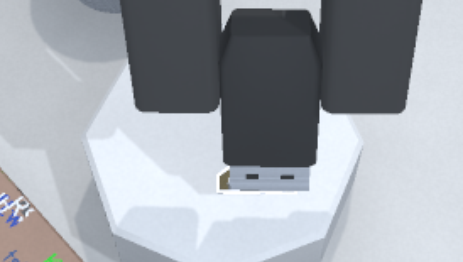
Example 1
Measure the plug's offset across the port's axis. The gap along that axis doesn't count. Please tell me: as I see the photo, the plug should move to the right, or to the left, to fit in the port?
To the left
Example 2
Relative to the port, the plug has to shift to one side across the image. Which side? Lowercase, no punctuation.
left
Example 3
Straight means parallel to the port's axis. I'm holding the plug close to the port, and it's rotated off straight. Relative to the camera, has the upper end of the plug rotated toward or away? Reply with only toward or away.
away
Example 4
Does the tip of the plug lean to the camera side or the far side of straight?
It leans to the camera side, by 13°.
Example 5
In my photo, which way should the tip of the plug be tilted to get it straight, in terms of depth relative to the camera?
Away from the camera
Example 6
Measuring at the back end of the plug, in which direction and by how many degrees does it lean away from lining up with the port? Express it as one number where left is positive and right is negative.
+2°
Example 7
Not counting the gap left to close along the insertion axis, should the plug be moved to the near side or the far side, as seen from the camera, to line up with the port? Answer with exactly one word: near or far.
far
